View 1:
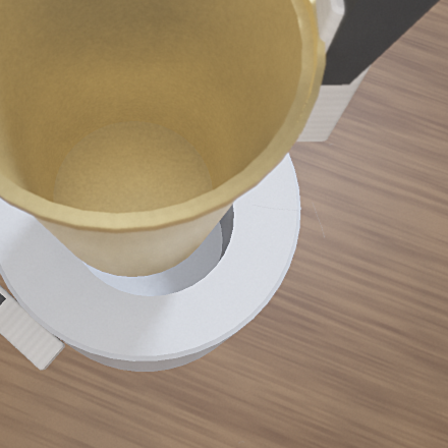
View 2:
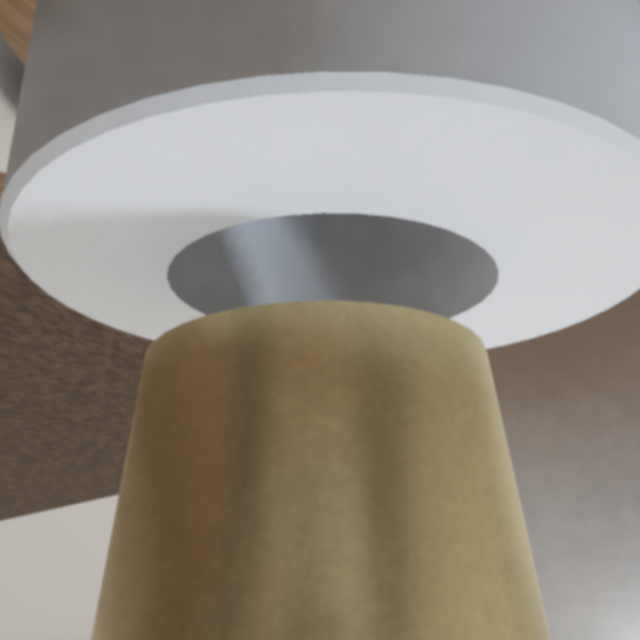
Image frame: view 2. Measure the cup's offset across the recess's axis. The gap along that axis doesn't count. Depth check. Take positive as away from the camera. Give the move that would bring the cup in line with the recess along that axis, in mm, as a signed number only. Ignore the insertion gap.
+3.7

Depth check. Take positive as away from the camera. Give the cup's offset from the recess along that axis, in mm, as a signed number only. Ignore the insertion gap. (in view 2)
-3.7

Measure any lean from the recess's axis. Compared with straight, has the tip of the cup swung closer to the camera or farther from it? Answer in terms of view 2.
farther

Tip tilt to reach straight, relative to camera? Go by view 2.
2° toward the camera.

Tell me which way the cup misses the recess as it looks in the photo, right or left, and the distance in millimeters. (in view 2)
Left, 1.9 millimeters
